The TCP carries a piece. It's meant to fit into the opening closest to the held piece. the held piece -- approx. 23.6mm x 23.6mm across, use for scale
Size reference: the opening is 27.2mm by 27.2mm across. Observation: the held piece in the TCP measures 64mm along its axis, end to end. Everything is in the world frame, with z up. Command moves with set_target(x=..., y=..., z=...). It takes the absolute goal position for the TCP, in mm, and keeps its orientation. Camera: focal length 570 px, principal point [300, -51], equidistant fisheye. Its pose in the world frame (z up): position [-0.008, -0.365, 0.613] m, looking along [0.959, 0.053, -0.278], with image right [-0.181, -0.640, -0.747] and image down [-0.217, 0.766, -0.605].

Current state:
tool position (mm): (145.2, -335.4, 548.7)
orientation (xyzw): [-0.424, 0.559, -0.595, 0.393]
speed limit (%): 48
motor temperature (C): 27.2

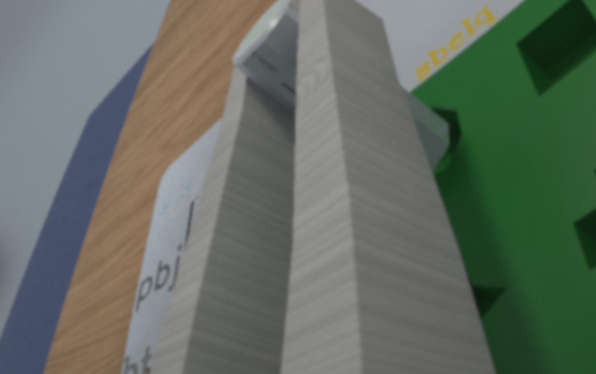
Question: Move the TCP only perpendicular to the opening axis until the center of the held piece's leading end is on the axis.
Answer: set_target(x=153.8, y=-337.2, z=548.7)
